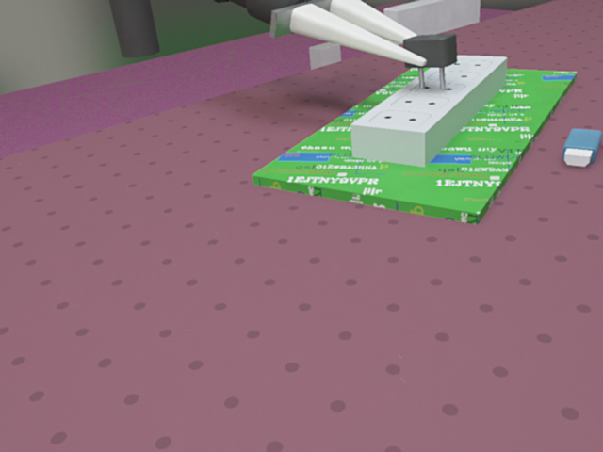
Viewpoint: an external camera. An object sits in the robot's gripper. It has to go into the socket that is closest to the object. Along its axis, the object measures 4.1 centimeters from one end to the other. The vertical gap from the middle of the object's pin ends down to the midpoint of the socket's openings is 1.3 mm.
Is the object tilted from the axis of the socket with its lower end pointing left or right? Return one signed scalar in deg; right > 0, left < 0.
+5
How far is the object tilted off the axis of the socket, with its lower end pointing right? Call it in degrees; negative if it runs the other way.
+5
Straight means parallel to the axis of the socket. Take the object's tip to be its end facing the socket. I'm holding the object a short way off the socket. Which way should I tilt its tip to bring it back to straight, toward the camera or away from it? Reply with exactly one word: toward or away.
away
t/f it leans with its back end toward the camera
false
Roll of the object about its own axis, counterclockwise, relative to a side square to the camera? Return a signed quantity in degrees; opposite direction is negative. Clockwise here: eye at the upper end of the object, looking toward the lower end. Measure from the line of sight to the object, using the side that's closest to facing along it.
-32
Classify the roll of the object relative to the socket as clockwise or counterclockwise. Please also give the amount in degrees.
10° clockwise
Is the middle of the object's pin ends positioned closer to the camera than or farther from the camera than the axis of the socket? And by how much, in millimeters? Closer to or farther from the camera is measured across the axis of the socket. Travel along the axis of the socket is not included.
Can't tell exactly from this view: somewhere between 7.0 mm closer and 6.0 mm farther. I'd look again from closer, or from another side.
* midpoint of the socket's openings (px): [437, 88]
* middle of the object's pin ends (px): [432, 88]
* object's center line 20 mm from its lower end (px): [430, 63]
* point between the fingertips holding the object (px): [433, 59]
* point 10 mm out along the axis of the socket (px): [437, 76]
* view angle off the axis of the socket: 74°
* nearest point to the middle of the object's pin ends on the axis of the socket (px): [437, 86]
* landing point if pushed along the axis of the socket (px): [432, 90]
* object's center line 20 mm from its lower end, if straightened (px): [432, 63]
